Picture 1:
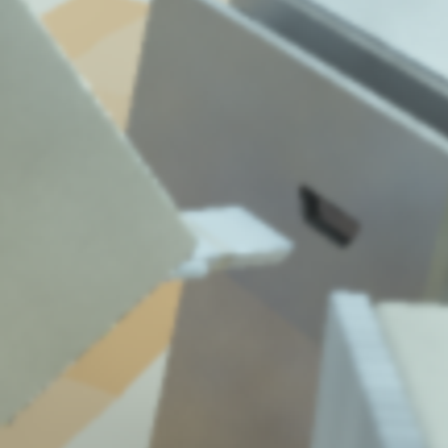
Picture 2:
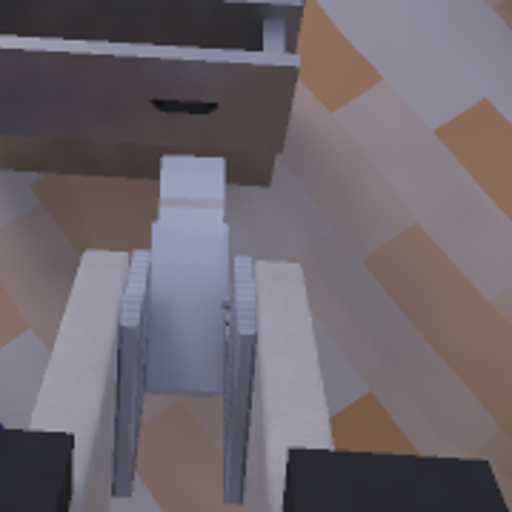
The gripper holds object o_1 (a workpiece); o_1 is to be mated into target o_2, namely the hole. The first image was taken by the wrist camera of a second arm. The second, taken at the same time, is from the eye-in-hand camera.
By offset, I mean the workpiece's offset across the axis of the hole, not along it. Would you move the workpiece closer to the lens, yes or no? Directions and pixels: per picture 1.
No

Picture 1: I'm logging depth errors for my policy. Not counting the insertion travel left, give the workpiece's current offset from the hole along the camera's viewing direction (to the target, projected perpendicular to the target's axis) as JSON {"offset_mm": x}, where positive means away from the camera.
{"offset_mm": -1.3}

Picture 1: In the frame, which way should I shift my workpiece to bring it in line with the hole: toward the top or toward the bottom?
top

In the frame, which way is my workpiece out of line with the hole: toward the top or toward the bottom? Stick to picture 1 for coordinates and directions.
bottom

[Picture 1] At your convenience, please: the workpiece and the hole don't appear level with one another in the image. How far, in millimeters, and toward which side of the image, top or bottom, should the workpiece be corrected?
Toward the top, 1.4 mm
